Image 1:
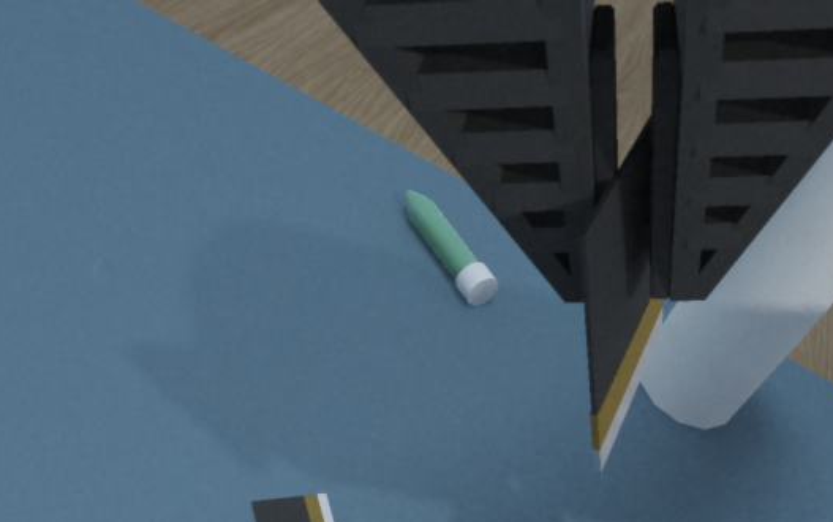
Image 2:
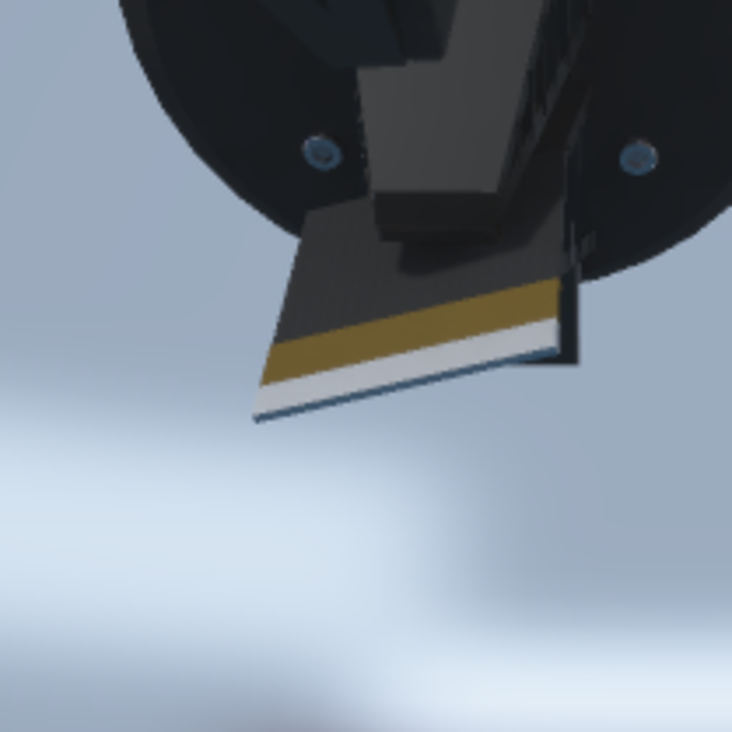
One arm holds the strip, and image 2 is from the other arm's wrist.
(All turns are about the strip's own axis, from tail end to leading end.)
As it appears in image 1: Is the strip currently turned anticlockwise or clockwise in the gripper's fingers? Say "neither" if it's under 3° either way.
Clockwise
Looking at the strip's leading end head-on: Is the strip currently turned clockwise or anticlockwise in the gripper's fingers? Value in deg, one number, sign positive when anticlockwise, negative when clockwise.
17
